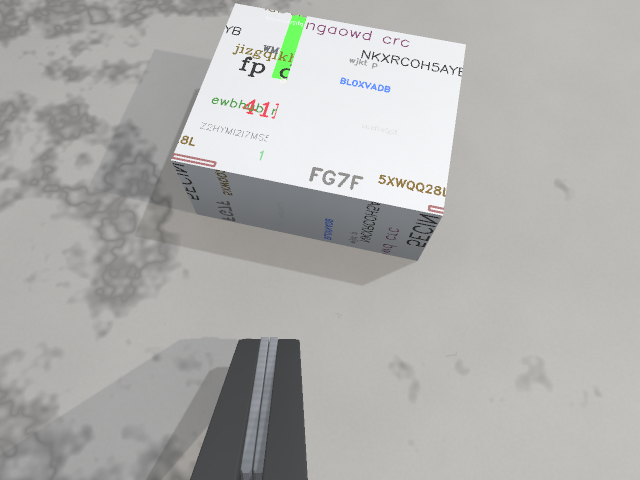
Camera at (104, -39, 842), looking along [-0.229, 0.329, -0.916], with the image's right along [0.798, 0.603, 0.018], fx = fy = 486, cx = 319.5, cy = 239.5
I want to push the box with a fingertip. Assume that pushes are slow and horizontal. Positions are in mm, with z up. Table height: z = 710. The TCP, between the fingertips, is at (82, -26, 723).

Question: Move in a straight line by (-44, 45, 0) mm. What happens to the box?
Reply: It slides, and turns clockwise by about 25° (seen from above).
